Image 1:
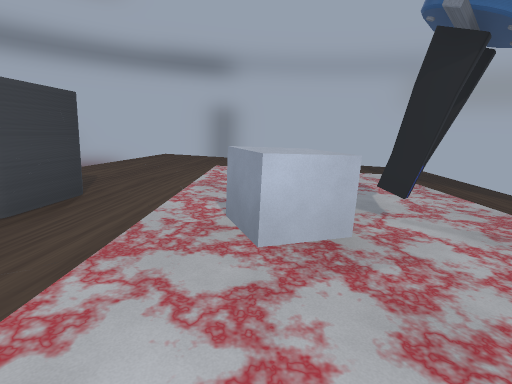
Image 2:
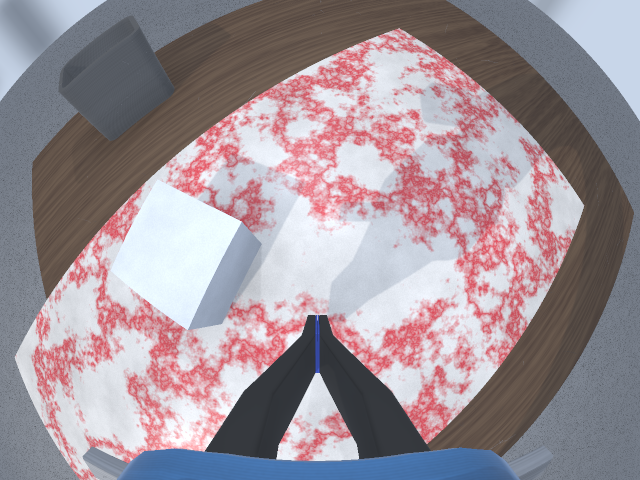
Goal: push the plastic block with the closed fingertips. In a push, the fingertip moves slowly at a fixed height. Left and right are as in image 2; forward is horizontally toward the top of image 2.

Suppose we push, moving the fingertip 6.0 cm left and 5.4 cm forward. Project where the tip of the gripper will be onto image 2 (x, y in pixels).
(222, 242)

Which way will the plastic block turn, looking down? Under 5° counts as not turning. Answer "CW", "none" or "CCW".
CCW
